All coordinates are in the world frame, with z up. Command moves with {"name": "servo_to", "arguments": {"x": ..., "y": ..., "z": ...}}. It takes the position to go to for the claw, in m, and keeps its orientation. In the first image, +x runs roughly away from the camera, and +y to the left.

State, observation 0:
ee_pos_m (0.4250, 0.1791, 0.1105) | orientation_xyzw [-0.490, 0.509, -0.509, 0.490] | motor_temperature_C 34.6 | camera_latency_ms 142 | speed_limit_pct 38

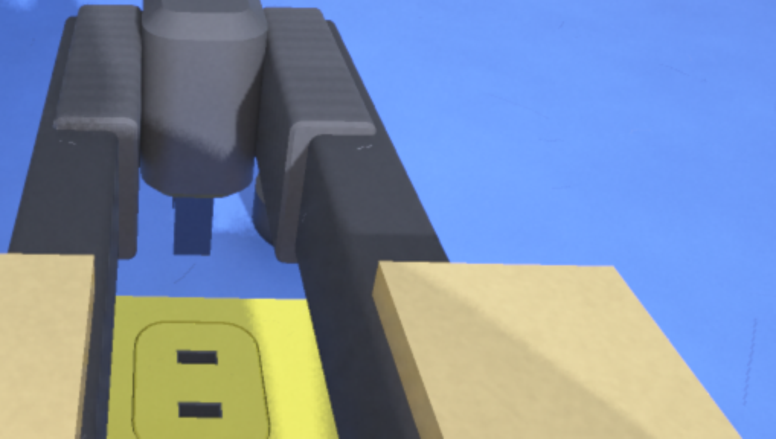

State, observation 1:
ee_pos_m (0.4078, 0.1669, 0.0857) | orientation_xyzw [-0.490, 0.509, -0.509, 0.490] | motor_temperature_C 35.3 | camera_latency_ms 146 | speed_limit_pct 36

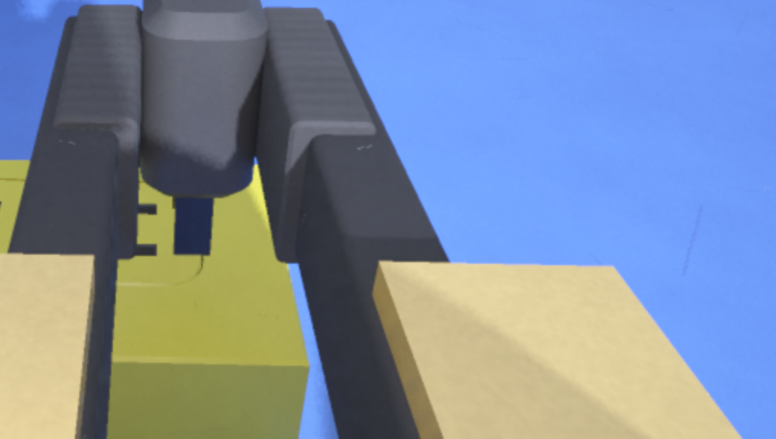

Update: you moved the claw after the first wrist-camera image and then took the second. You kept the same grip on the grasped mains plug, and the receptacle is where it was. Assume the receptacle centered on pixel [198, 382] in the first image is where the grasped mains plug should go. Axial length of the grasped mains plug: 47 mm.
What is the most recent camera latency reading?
146 ms
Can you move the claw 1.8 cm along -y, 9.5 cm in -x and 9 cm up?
{"name": "servo_to", "arguments": {"x": 0.3128, "y": 0.1489, "z": 0.1757}}
